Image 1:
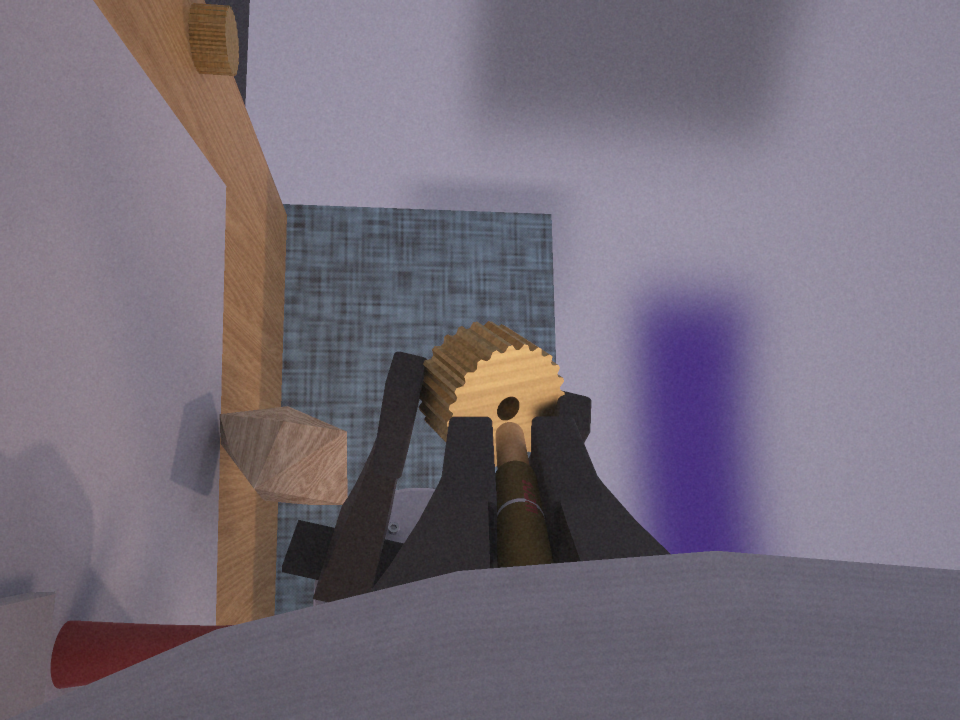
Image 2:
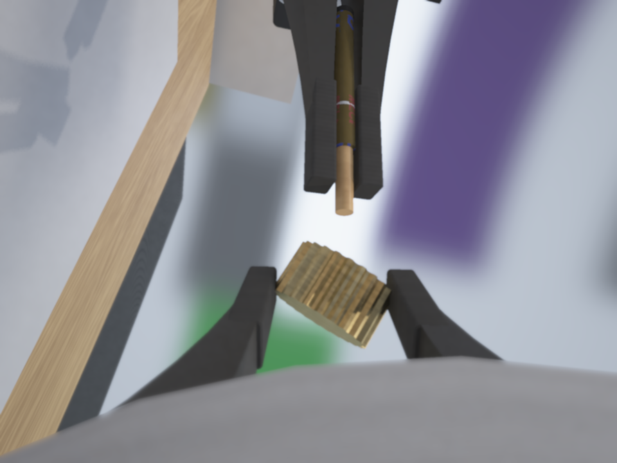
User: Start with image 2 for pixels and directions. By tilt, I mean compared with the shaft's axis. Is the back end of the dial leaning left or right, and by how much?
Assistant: Left, 31°
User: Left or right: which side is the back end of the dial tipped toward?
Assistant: Left
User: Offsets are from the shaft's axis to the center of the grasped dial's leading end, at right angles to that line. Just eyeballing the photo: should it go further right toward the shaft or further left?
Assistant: It should go further left.
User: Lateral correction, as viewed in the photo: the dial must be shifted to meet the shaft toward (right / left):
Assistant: Left
